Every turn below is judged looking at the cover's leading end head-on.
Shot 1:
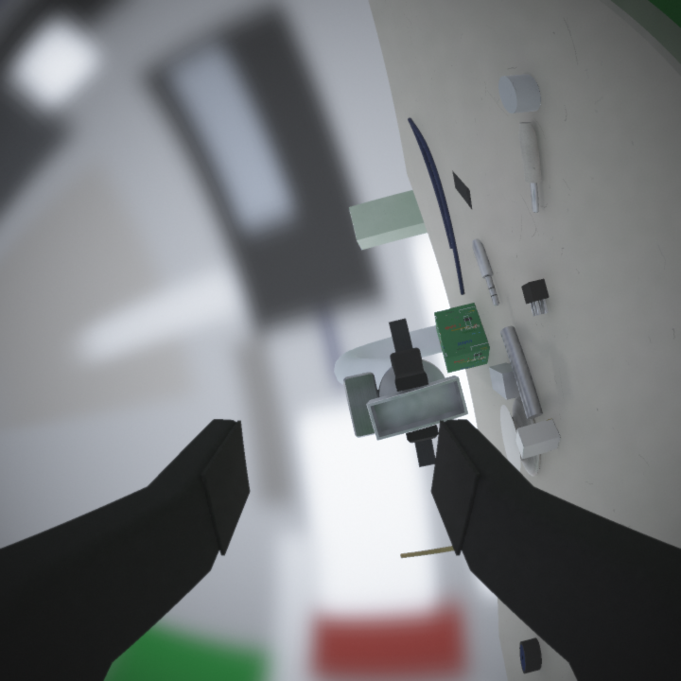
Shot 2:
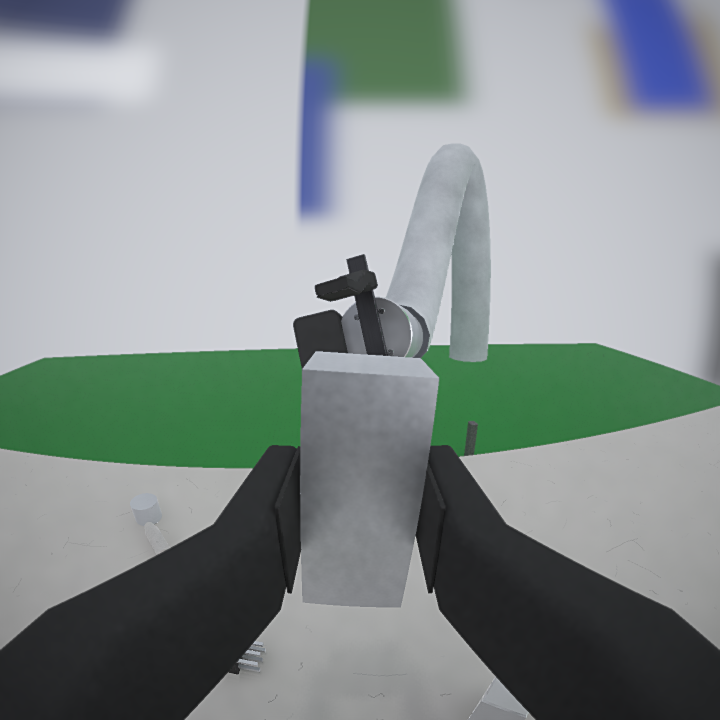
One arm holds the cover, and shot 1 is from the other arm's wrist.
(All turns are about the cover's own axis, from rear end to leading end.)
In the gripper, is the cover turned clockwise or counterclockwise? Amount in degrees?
Counterclockwise, 4 deg
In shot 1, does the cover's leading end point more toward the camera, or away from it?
Toward
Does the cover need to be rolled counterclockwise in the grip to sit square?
No
